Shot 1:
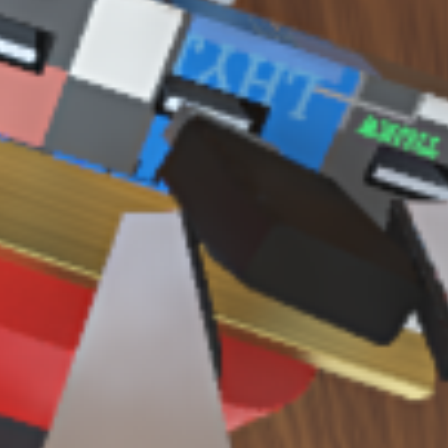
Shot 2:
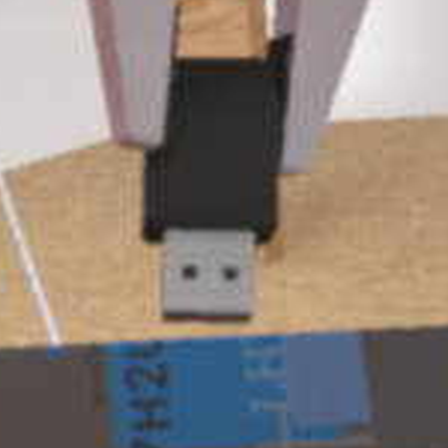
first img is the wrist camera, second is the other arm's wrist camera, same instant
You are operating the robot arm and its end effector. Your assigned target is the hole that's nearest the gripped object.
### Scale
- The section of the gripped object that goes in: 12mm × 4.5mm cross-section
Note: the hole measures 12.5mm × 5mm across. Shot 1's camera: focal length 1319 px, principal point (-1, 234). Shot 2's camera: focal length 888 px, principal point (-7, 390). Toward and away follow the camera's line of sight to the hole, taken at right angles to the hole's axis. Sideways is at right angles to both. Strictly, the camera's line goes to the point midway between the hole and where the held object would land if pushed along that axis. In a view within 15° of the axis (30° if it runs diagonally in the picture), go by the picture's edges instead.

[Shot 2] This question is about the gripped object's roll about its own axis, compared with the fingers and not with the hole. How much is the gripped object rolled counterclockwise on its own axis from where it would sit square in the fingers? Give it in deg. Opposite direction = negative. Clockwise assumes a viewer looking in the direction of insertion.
-29
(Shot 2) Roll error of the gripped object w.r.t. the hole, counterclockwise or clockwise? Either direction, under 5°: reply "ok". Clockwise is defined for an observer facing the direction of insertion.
Clockwise
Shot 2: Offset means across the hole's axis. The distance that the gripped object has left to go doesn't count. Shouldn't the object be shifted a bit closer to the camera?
No
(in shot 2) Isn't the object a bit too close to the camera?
Yes
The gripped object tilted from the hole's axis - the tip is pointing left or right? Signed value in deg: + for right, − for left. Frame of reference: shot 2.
-7
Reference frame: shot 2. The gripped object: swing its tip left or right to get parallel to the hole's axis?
Right
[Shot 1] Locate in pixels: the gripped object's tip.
(217, 140)
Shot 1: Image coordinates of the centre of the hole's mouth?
(211, 109)
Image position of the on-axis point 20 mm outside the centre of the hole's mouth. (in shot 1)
(237, 165)
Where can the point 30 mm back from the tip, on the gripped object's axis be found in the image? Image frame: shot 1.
(303, 249)
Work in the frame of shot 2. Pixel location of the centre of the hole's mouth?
(200, 356)
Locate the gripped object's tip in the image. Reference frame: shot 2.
(206, 318)
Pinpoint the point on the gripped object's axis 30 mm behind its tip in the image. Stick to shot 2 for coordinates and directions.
(209, 119)
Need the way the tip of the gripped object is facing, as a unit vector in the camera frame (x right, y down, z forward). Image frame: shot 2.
[-0.07, 0.97, -0.23]
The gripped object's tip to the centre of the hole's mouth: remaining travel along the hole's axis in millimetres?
5 mm
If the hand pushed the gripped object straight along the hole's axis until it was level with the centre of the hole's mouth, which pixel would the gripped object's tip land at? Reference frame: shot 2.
(210, 352)
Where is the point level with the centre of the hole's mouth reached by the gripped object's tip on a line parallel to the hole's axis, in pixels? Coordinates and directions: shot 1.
(212, 127)
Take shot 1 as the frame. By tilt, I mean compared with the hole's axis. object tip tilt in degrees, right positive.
-6
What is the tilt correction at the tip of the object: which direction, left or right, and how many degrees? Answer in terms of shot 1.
Right, 6°
